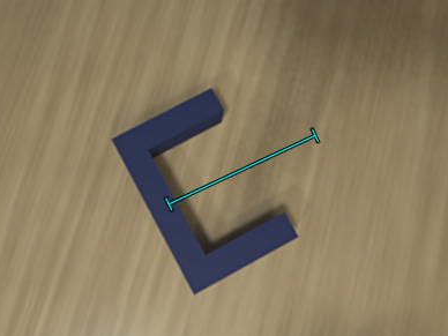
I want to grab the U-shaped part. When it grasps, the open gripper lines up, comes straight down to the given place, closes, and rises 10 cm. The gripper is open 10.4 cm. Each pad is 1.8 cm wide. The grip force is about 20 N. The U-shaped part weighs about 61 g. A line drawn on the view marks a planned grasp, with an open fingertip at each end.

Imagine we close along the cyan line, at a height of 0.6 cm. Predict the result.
A finger hits the U-shaped part on the way in.
